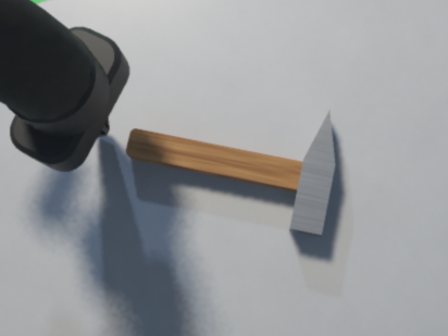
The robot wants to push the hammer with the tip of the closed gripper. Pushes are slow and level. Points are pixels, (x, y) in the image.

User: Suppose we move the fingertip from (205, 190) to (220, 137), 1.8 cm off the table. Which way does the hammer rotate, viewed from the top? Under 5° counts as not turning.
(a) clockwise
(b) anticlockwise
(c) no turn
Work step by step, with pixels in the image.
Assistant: In the image, it goes mostly up.
The center of mass is at (306, 182).
The push's line passes left of the center of mass.
Pushing up, left of the center of mass, turns it clockwise.
Answer: a
